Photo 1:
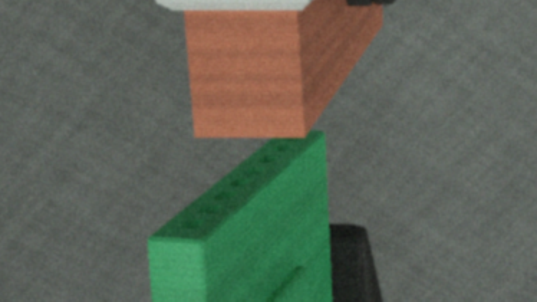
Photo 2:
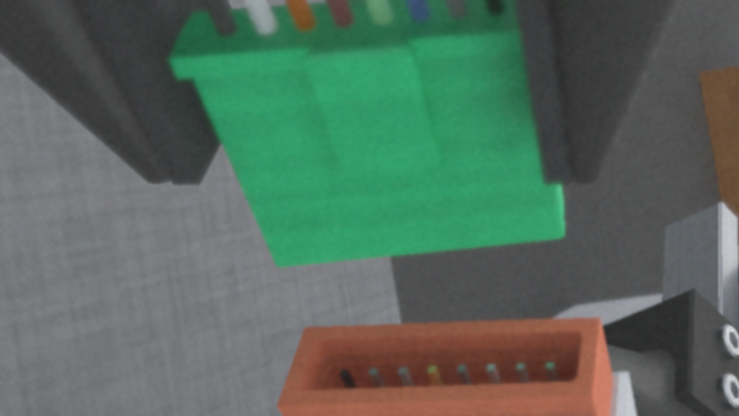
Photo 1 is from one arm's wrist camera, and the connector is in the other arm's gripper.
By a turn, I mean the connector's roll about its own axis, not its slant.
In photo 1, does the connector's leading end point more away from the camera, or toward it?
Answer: Toward

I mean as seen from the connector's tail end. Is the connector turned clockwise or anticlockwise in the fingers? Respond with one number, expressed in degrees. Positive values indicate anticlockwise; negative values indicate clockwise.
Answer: 8

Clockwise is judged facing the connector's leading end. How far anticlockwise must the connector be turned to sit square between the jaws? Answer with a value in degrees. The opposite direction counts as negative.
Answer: 8

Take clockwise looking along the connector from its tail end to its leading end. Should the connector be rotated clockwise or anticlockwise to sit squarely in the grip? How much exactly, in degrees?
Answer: Clockwise, 8 degrees

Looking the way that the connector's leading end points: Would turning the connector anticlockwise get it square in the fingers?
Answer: No
